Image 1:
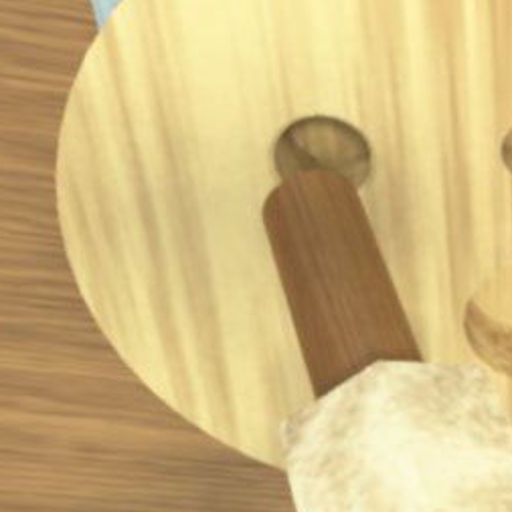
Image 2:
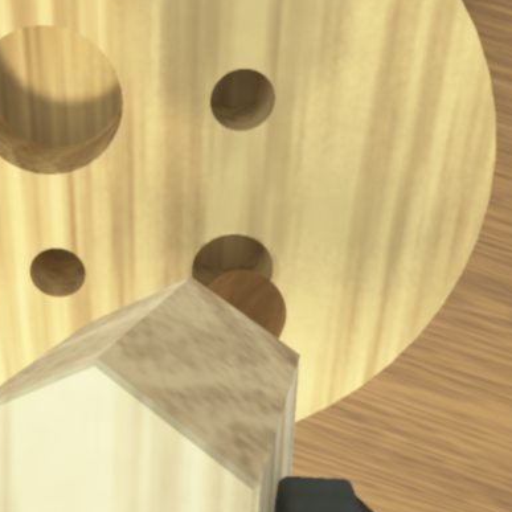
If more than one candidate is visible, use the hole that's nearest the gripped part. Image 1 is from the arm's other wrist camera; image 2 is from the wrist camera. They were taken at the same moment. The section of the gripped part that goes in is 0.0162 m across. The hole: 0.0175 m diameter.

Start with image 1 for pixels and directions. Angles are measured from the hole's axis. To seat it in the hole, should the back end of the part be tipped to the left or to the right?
left
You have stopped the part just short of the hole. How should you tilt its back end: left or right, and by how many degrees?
Left, 22°
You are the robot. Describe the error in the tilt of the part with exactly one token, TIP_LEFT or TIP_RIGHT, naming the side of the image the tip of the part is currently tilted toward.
TIP_LEFT
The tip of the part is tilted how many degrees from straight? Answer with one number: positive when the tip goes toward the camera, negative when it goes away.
+10°
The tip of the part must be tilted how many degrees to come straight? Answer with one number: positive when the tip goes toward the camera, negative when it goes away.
-10°
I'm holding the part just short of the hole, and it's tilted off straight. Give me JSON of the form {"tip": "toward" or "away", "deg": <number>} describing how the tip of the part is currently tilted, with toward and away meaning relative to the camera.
{"tip": "toward", "deg": 10}
